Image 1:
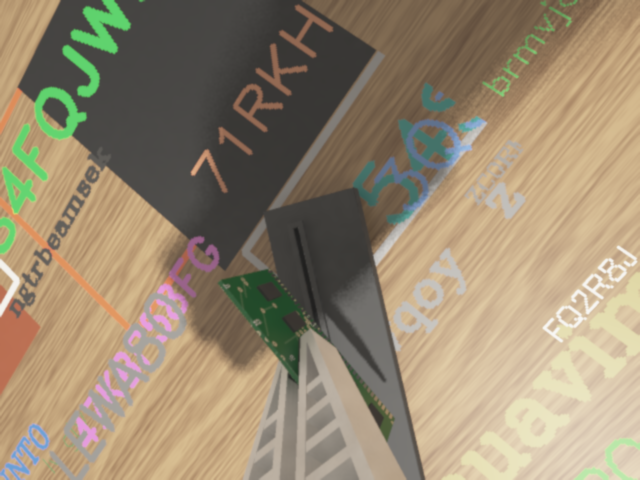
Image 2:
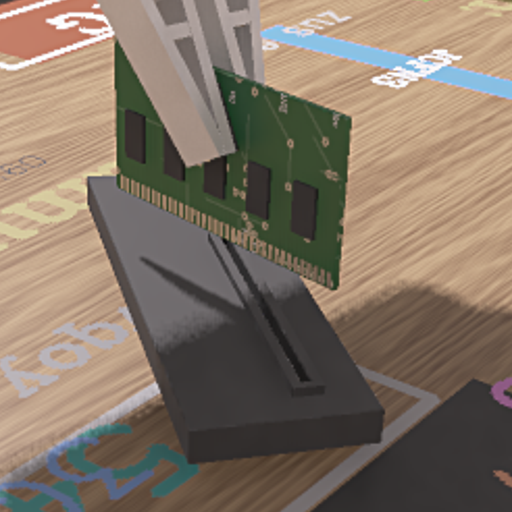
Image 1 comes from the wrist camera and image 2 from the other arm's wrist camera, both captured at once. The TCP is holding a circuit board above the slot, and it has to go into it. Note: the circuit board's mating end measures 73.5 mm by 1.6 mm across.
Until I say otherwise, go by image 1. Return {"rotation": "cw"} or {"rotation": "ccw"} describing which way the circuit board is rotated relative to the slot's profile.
{"rotation": "ccw"}
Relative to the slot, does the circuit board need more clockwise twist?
Yes.
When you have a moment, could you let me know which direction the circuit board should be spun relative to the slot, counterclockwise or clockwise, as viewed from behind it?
Clockwise
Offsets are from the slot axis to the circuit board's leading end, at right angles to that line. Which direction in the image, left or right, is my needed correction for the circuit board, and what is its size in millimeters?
Left, 10 mm
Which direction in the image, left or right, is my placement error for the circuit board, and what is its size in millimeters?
Right, 10 mm
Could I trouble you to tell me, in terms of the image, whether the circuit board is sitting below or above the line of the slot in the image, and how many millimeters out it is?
Below, 7 mm
